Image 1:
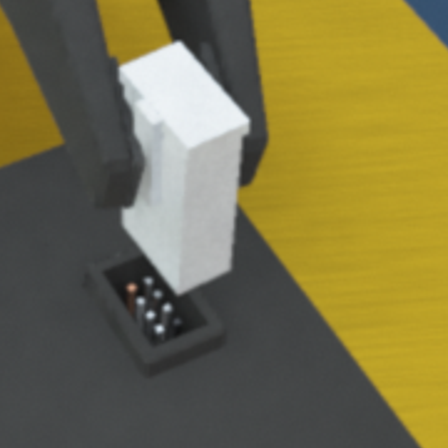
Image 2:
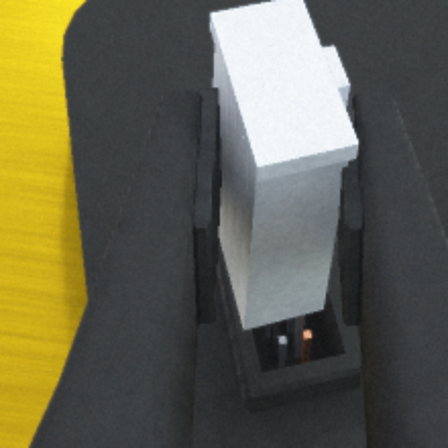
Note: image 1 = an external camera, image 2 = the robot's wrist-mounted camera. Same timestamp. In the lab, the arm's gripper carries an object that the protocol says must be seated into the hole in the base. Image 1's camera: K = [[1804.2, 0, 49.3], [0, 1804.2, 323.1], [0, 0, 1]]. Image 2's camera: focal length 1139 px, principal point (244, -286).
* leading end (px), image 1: (175, 248)
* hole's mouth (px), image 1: (154, 297)
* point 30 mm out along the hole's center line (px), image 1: (167, 136)
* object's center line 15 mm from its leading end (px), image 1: (179, 167)
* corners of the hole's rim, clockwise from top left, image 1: (101, 271), (156, 249), (209, 324), (152, 347)
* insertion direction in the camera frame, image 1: [0.00, 0.60, 0.80]
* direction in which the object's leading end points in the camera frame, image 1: [0.02, 0.60, 0.80]
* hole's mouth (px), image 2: (286, 291)
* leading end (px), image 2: (263, 253)
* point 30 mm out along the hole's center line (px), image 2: (299, 112)
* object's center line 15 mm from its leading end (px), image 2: (272, 163)
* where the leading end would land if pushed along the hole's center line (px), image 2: (261, 297)
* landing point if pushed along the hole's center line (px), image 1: (171, 290)
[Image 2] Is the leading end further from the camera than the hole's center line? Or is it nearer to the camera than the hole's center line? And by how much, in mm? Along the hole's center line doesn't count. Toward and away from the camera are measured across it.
1 mm nearer
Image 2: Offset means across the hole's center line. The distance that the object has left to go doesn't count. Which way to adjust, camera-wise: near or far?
Far.
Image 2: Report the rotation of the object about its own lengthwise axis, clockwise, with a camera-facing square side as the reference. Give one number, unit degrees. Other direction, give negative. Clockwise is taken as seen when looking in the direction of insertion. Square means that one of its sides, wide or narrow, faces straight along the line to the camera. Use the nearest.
-22
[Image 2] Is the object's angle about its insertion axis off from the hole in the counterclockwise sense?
Yes.
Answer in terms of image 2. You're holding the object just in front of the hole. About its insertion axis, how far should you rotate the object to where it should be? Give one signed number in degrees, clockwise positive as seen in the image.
+3°
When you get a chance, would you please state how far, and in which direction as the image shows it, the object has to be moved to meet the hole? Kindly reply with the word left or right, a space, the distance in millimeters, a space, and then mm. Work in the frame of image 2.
right 2 mm
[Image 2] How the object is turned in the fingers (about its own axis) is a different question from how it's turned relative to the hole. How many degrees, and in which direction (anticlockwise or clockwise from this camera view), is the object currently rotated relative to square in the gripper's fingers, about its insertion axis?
16°, anticlockwise
